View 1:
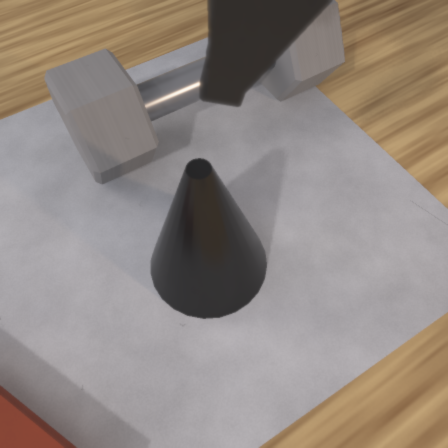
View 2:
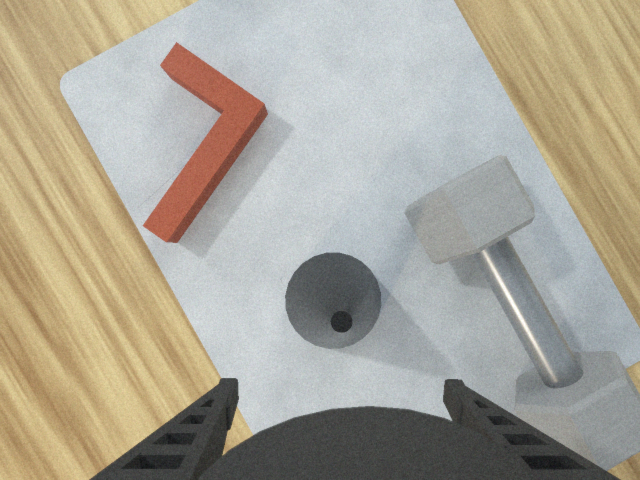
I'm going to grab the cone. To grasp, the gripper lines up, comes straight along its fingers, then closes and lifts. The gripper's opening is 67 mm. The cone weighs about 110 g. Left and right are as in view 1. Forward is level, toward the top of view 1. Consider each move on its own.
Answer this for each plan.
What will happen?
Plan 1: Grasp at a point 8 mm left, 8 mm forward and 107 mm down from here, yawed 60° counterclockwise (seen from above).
It's held firmly, and lifts cleanly.
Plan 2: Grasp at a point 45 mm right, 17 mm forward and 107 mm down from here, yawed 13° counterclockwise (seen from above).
The fingers miss it, and close on air.
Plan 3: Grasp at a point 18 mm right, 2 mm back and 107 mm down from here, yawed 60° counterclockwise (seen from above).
A finger hits the cone on the way in.
